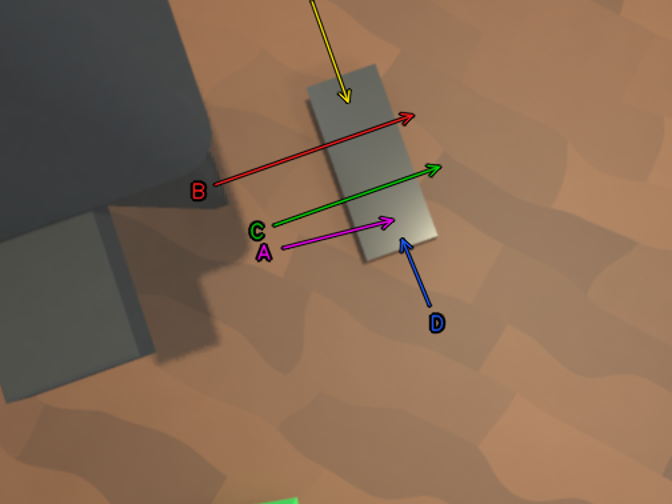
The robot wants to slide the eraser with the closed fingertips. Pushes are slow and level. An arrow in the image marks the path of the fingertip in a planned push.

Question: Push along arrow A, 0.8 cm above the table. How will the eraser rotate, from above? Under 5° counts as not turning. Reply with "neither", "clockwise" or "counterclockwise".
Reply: counterclockwise

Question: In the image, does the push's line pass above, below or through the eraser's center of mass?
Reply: Below it

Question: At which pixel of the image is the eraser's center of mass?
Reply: [372, 165]

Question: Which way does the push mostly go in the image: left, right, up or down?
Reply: right

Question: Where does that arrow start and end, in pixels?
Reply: From [283, 248] to [392, 220]
